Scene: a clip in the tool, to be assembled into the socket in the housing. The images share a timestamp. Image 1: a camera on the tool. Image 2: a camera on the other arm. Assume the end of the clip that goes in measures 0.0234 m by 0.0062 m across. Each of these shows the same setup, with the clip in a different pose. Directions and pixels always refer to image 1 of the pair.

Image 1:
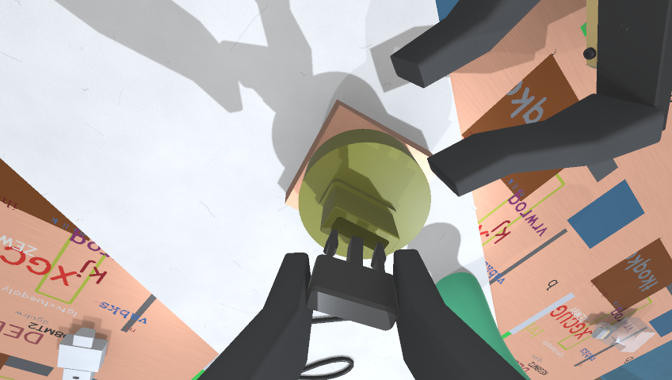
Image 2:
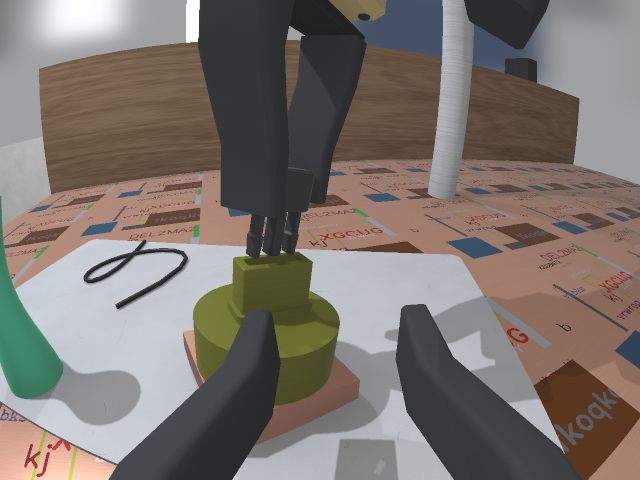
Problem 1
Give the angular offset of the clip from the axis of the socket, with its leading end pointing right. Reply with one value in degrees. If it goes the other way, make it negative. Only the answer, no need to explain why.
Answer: +4

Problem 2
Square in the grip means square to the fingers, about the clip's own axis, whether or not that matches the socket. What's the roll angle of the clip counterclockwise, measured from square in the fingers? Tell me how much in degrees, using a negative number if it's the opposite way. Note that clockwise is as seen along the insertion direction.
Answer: -19

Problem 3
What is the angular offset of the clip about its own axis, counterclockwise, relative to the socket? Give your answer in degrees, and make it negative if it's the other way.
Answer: +14

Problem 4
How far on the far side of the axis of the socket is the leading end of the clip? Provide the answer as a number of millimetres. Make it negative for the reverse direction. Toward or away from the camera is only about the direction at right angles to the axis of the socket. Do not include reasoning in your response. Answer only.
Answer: +2.6
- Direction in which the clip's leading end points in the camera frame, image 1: [0.10, -0.39, 0.92]

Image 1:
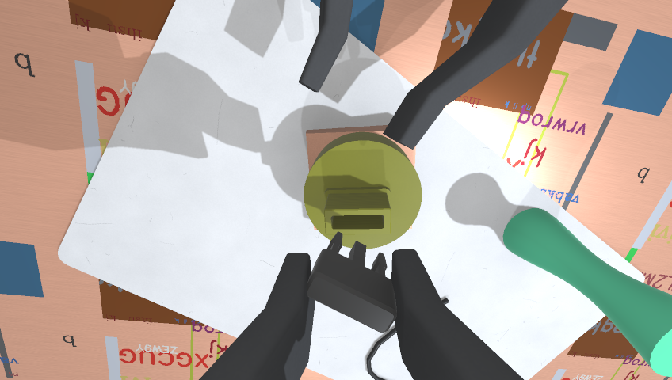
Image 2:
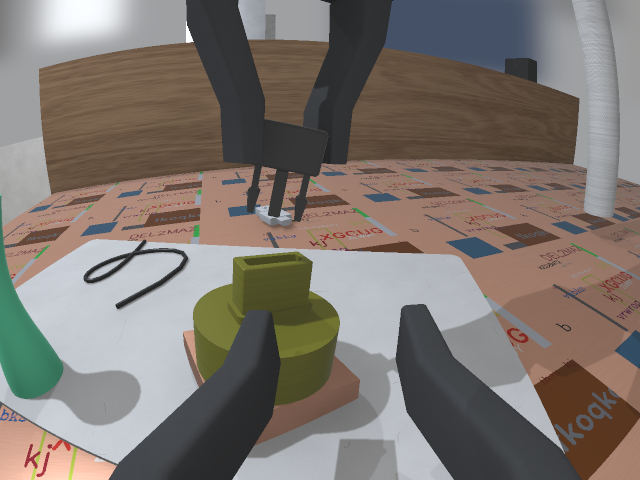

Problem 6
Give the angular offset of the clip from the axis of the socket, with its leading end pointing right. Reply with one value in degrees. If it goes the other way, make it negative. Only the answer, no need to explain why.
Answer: +4

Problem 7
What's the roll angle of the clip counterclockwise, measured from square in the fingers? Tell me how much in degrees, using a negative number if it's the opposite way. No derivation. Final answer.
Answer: -28

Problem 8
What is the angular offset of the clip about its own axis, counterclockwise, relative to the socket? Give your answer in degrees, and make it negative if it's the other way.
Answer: -28

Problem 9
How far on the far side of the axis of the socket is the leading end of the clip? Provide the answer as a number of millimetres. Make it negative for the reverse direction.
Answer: +2.8
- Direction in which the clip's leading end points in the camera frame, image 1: [0.13, -0.26, 0.96]

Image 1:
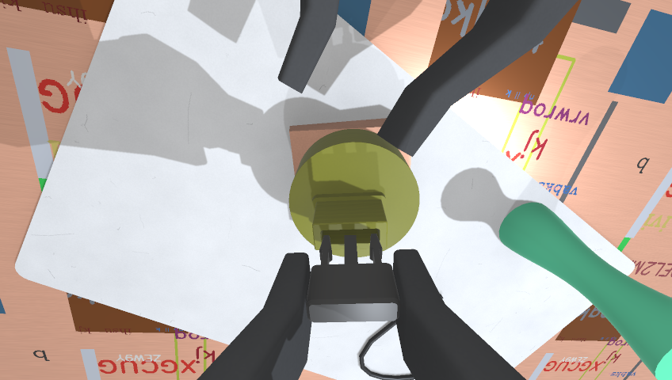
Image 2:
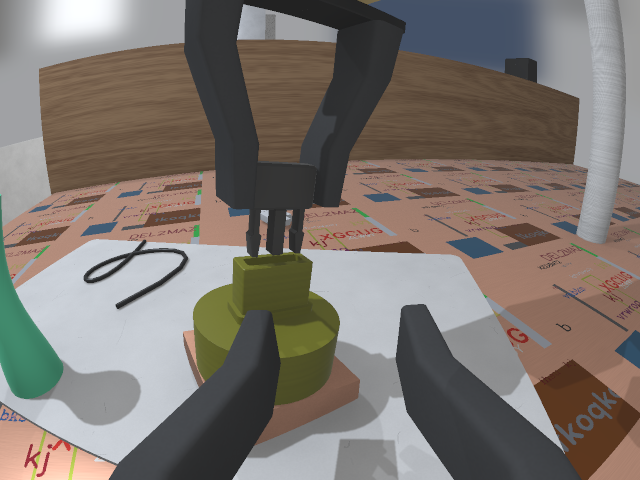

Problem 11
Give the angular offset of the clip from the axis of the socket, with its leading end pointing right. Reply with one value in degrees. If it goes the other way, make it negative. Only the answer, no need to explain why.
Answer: 0

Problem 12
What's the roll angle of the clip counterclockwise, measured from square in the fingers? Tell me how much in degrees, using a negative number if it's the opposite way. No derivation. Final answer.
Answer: 0

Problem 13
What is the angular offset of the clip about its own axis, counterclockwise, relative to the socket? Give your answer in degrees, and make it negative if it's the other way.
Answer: 0

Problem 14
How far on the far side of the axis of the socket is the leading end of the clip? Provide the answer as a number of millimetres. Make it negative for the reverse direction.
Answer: 0.0
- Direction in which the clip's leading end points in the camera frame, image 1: [0.02, -0.43, 0.90]

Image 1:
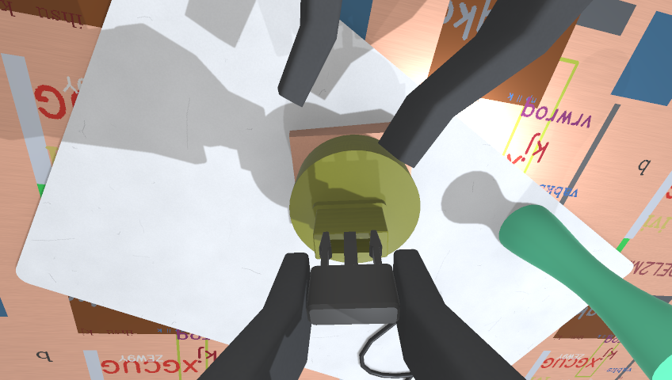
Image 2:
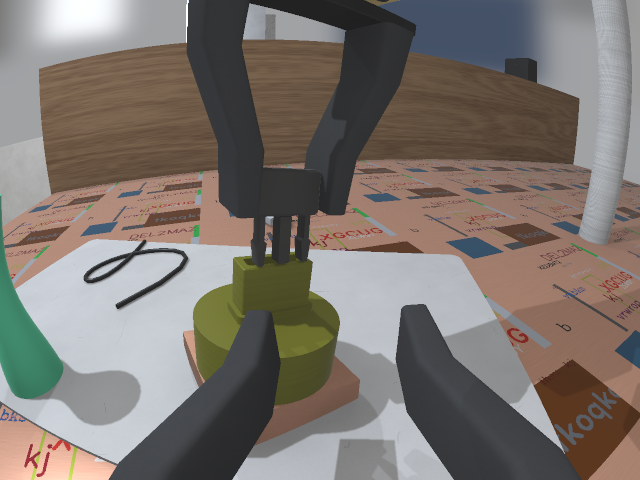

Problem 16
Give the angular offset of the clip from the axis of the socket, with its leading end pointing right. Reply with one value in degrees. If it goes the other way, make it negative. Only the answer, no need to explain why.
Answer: 0

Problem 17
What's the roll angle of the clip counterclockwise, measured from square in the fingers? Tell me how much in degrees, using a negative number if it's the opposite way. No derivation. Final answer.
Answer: 0

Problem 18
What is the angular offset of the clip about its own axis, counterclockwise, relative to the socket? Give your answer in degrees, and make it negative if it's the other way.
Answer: 0

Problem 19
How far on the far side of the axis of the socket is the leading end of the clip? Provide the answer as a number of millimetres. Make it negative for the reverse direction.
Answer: -5.5
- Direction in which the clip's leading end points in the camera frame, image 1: [0.01, -0.51, 0.86]
